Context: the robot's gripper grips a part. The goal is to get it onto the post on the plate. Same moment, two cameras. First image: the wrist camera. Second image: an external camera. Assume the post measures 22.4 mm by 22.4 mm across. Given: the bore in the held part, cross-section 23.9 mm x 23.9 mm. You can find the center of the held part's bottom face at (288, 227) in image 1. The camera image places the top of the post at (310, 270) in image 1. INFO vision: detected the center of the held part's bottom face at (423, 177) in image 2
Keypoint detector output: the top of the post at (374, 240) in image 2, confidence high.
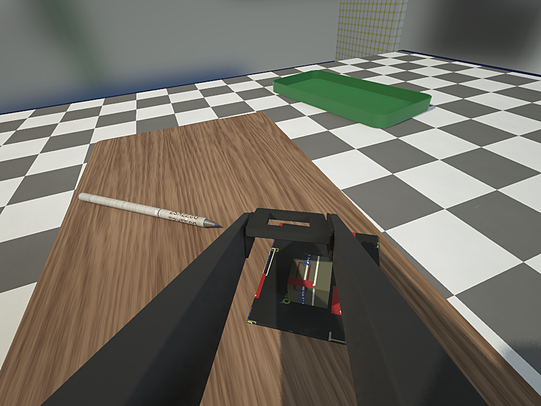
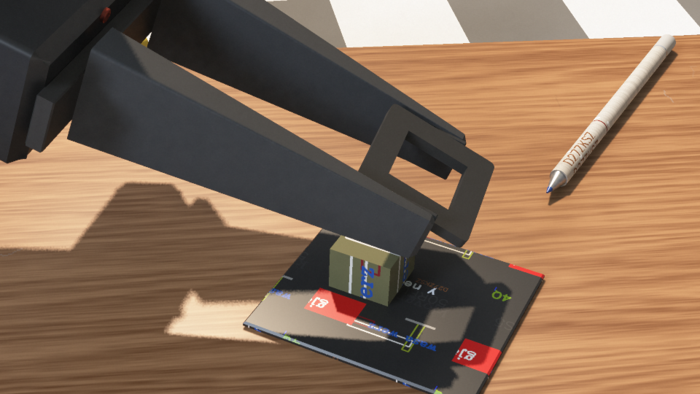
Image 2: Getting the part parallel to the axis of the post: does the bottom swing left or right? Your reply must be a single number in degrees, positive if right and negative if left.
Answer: 24.1
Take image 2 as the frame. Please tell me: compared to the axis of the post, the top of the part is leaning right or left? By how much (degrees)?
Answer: 24.1° right
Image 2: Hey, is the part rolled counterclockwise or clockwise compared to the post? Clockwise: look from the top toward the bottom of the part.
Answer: counterclockwise
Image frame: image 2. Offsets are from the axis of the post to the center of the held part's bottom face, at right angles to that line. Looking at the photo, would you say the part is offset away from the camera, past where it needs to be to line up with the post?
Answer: Yes
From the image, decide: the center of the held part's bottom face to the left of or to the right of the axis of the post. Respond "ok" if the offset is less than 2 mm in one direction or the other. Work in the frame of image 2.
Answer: right
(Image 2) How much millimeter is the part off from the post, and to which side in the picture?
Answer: 15.1 mm to the right
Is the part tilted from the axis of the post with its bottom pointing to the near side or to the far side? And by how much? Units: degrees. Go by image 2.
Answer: 11.0° to the far side
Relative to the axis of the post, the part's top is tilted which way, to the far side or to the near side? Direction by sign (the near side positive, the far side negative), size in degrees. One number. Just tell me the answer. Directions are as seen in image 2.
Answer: 11.0
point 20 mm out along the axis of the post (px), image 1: (312, 246)
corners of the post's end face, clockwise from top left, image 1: (294, 252), (332, 258), (329, 291), (287, 283)
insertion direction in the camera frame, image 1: [0.06, 0.78, 0.62]
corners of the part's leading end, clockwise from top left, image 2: (388, 109), (489, 172), (461, 250), (351, 183)
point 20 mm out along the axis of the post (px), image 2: (376, 193)
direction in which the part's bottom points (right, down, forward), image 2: [-0.42, 0.59, 0.69]
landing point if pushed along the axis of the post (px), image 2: (419, 226)
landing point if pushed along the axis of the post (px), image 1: (289, 252)
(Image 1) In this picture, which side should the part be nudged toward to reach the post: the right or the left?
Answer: It should be nudged toward the right.
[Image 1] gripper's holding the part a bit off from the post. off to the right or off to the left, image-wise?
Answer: to the left
